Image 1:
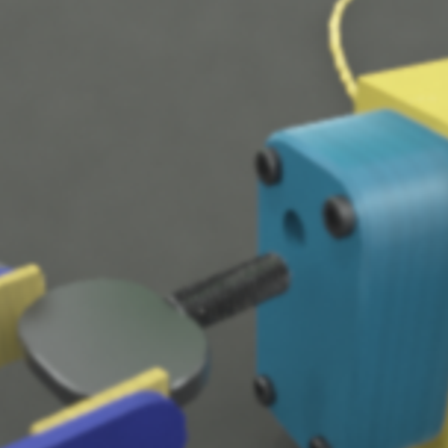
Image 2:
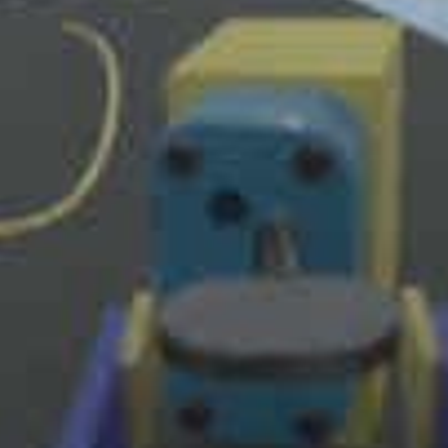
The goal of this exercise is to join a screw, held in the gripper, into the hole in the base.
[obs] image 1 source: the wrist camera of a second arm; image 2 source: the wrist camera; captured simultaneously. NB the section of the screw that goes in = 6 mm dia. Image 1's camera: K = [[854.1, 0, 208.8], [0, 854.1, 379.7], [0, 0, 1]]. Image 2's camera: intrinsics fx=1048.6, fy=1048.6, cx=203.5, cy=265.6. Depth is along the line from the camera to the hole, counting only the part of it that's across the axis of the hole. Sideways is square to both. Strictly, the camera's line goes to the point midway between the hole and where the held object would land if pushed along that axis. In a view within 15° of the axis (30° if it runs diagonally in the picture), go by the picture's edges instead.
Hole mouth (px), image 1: [293, 231]
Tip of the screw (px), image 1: [277, 272]
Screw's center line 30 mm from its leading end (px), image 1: [84, 356]
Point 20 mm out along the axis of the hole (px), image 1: [166, 265]
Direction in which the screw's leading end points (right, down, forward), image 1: [0.80, -0.39, 0.46]
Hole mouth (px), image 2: [228, 210]
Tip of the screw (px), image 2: [276, 235]
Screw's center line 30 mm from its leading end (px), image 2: [278, 341]
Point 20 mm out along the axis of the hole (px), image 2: [192, 265]
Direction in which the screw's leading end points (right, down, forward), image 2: [0.06, -0.40, 0.91]
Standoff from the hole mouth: 7.3 mm
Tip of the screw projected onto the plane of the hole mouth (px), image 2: [285, 216]
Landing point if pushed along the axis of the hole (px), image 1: [323, 259]
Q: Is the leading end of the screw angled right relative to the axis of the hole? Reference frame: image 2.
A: No
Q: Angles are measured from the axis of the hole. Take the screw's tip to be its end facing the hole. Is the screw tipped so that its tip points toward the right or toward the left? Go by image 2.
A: Its tip points toward the left.
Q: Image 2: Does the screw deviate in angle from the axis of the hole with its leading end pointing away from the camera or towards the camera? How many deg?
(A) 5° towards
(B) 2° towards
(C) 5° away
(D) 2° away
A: C
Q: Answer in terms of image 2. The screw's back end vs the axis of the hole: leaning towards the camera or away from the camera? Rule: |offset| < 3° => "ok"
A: Towards
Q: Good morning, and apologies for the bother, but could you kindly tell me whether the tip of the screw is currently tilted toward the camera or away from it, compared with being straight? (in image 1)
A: Away
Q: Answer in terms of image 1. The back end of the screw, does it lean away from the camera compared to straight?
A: No
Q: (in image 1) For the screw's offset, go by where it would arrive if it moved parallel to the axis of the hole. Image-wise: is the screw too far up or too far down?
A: Too far down
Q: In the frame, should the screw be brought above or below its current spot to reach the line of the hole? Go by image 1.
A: Above
